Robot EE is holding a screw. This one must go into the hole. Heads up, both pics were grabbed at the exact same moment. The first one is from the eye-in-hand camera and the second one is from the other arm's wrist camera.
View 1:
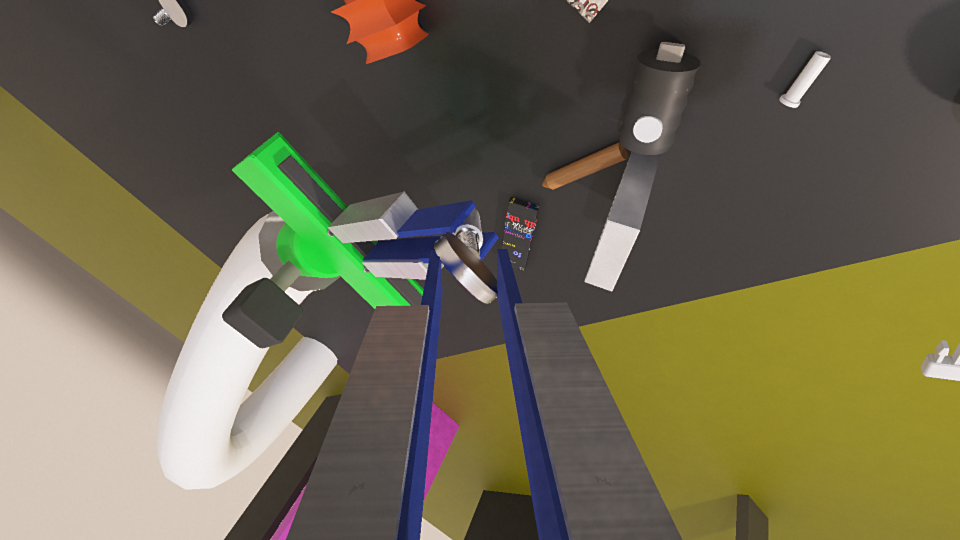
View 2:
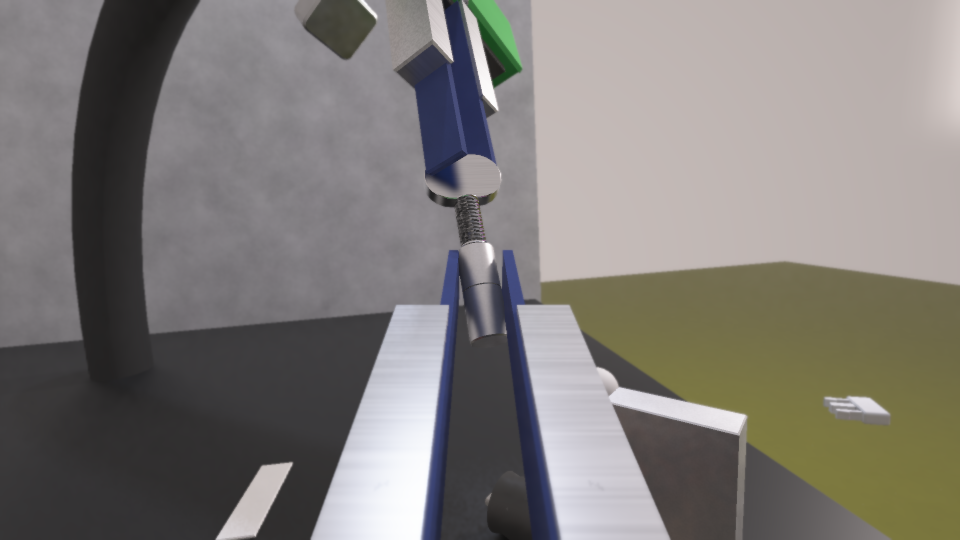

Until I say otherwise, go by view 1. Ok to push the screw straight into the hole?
Yes. It's lined up and straight, so push it straight in.
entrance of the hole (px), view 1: (467, 239)
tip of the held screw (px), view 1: (467, 240)
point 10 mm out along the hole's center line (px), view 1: (467, 247)
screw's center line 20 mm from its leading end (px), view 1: (467, 257)
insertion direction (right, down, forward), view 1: [-0.03, -0.39, 0.92]
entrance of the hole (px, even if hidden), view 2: (475, 251)
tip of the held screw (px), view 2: (474, 248)
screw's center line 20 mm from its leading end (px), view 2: (466, 203)
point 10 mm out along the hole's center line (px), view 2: (470, 228)
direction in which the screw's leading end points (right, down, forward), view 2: [0.15, 0.89, -0.43]
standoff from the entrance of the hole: 1.7 mm
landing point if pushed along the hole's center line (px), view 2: (475, 251)
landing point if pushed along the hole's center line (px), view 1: (467, 239)
